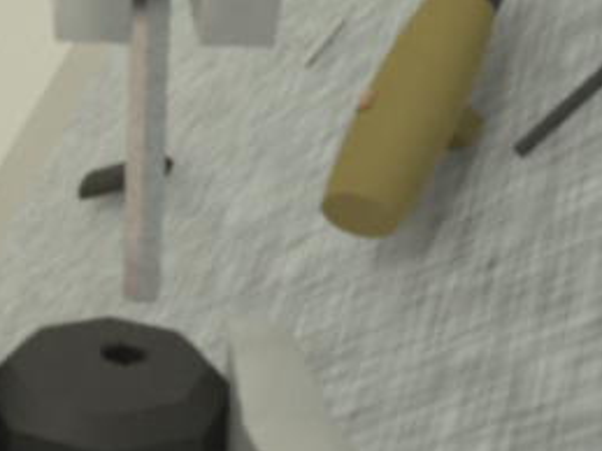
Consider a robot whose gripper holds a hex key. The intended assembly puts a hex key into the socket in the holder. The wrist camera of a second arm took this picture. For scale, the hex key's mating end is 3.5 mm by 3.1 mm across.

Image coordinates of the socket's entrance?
(124, 352)
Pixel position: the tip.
(141, 295)
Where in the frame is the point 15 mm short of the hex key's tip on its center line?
(146, 127)
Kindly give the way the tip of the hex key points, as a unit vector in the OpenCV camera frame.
[-0.03, 0.98, 0.18]
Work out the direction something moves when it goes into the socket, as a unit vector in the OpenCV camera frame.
[-0.03, 0.98, 0.18]
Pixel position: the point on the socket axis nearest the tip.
(127, 271)
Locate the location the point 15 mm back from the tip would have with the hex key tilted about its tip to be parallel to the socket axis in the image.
(146, 127)
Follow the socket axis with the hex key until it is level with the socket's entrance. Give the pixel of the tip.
(138, 378)
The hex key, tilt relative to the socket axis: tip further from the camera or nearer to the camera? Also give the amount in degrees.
0.0 deg
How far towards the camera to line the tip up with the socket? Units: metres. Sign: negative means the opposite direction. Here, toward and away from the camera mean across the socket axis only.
-0.0048
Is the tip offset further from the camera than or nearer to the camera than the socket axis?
nearer
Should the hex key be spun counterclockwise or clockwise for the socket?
Counterclockwise
